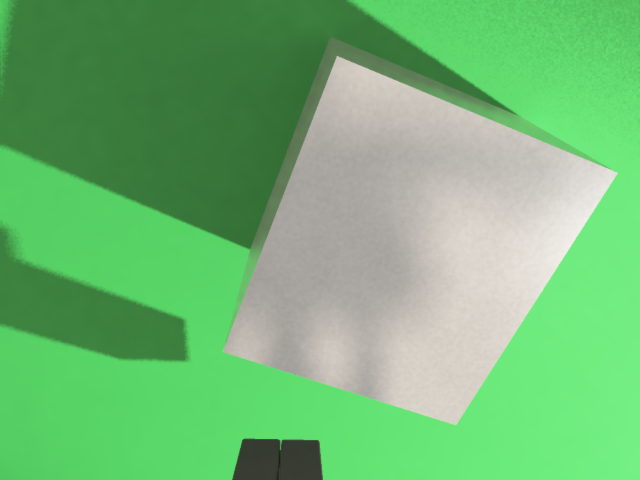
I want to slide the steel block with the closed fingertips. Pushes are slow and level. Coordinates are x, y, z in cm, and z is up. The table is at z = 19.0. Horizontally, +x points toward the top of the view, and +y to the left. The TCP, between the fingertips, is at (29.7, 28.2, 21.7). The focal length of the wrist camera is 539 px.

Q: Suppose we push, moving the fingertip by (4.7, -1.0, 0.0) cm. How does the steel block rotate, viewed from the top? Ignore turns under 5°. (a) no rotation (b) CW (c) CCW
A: b
